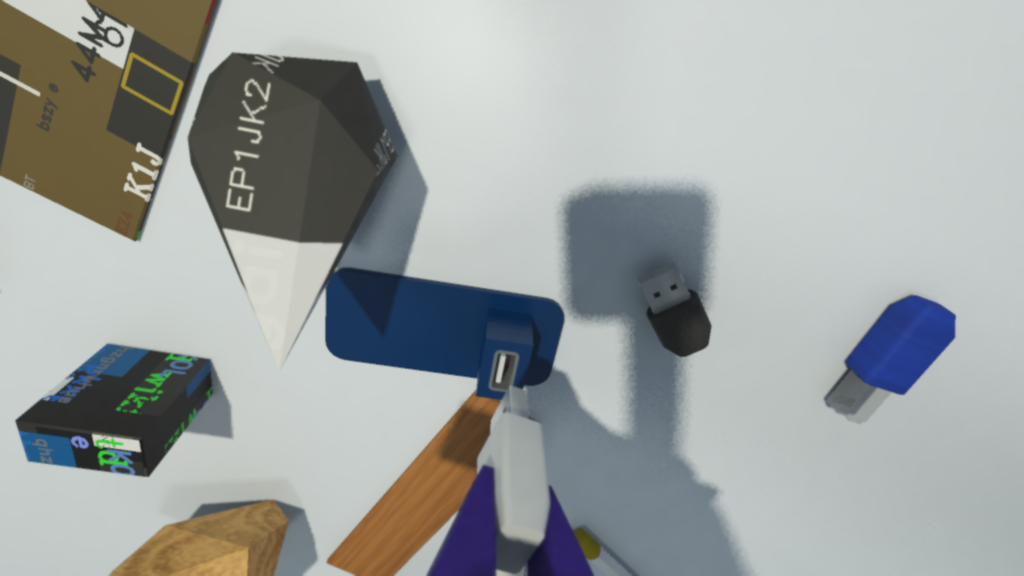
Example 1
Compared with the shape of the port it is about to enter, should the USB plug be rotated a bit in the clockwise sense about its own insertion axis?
No
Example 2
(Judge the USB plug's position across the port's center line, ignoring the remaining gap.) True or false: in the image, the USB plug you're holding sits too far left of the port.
False
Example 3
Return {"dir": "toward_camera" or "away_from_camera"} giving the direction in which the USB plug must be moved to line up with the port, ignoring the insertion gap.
{"dir": "away_from_camera"}
